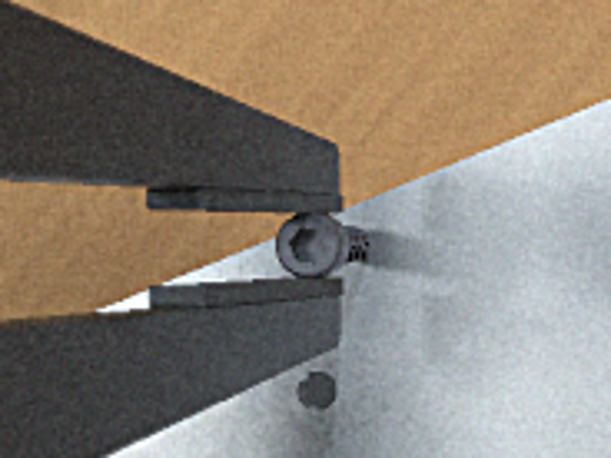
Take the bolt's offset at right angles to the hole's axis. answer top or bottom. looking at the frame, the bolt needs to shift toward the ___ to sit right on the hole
bottom

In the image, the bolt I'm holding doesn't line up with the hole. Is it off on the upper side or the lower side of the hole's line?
upper

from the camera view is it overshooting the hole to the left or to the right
to the right
